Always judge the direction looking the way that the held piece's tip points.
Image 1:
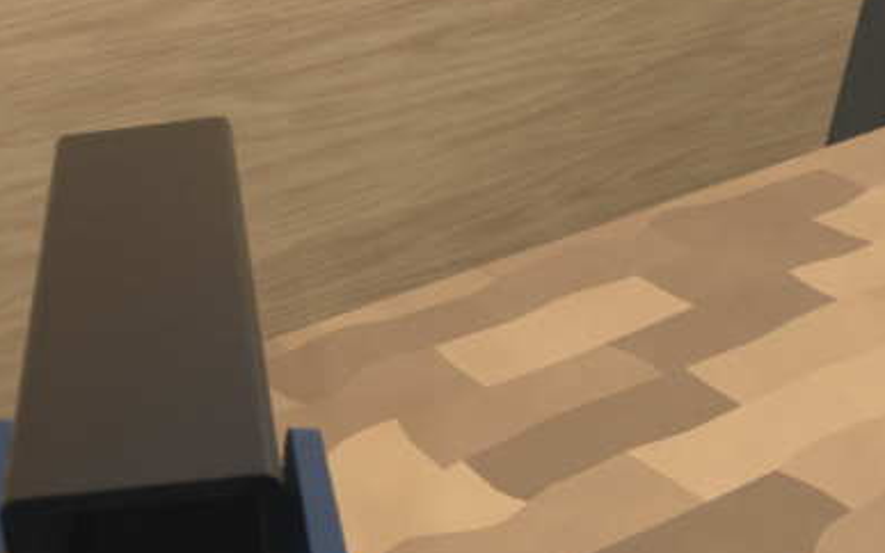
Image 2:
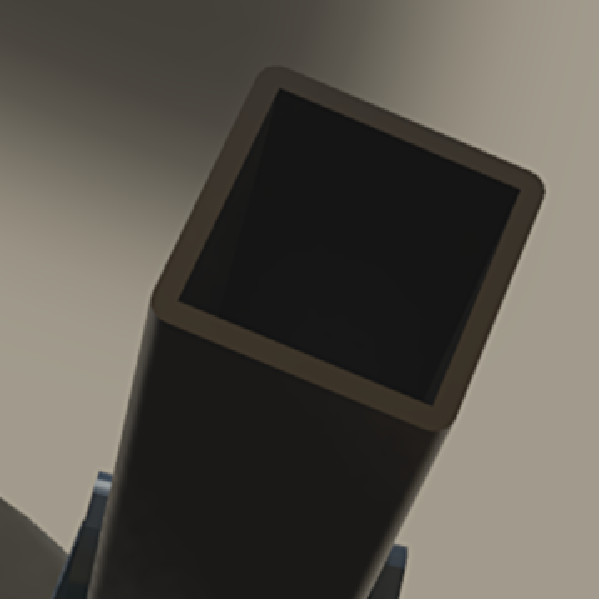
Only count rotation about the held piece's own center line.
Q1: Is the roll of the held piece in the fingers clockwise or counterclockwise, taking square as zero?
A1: counterclockwise
